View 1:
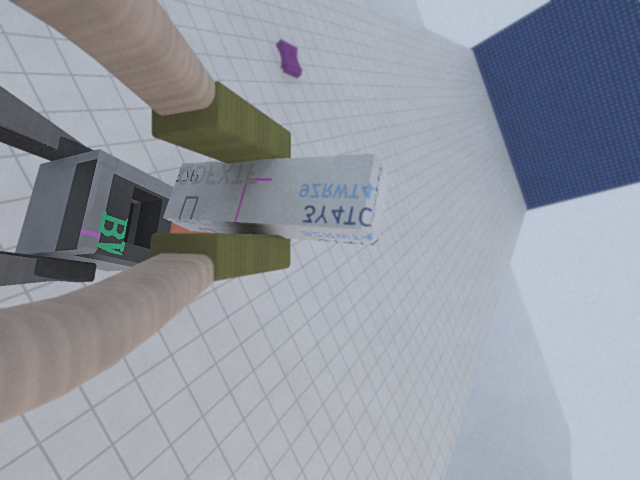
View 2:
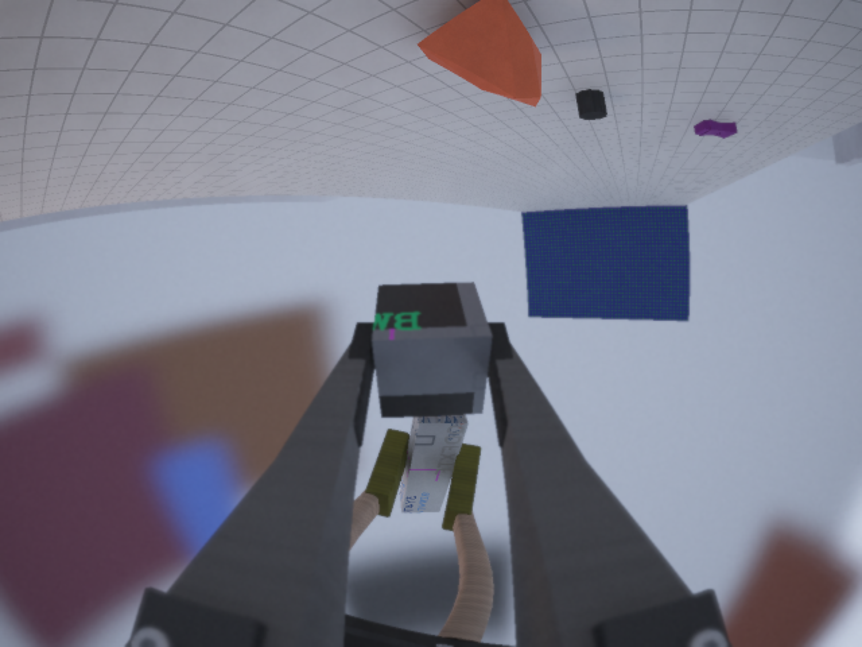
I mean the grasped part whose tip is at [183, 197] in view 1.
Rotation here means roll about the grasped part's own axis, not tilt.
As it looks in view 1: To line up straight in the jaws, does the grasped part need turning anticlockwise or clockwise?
anticlockwise
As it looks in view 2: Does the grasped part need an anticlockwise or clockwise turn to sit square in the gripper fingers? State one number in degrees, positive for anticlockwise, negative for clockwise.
-19
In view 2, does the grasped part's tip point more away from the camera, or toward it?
toward
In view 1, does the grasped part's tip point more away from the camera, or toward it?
away
